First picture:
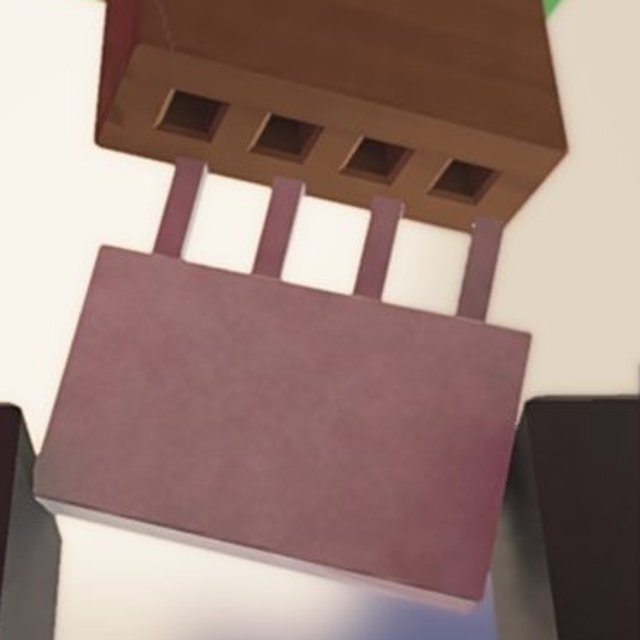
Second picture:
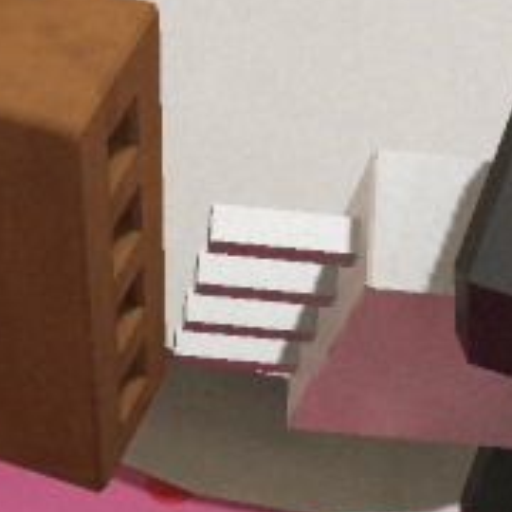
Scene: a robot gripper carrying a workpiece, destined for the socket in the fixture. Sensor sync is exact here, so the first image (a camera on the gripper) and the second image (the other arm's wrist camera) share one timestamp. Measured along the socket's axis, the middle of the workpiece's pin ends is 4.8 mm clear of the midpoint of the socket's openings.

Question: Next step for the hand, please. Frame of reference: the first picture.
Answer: Swing the workpiece's rear end 15° right and 16° toward the camera, pivoting on its leading end. Roll it 21° clockwise, as seen from its rear end. Then slide it straight in.

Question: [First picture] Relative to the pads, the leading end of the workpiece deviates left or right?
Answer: right

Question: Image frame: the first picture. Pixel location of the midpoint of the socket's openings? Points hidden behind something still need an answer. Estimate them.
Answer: (331, 150)

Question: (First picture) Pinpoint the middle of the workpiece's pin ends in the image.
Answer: (338, 194)

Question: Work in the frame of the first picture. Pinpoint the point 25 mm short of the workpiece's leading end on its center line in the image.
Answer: (266, 498)

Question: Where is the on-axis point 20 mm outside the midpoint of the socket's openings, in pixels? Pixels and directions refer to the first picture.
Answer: (340, 356)

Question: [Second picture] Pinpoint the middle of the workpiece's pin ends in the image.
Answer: (190, 291)

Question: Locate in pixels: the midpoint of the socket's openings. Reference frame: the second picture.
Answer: (129, 271)

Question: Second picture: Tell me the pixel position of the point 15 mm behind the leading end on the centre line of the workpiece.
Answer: (403, 311)

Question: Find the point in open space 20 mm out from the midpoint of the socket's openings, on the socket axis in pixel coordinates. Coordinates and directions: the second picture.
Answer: (400, 354)

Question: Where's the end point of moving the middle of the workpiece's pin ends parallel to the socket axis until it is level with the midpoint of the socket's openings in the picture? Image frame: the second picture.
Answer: (127, 271)

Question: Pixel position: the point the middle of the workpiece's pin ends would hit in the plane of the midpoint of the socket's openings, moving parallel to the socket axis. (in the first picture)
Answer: (336, 149)
